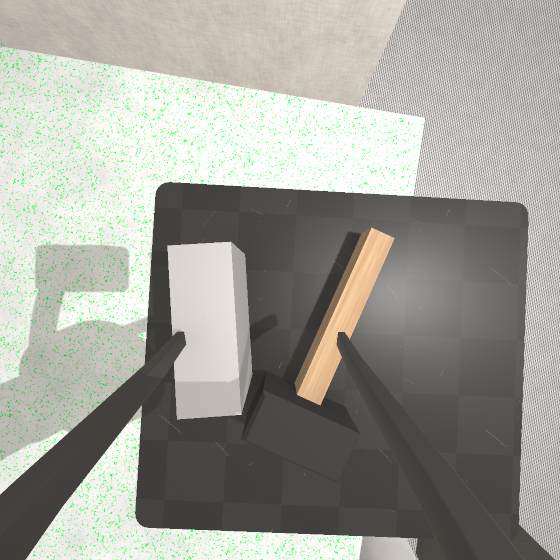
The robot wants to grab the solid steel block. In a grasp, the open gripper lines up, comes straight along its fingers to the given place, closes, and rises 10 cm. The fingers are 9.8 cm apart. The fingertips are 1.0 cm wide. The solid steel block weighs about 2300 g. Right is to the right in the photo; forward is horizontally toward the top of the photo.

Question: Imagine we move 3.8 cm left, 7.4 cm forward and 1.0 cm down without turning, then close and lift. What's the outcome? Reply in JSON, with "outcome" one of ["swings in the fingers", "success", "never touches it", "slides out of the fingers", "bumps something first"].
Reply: {"outcome": "never touches it"}
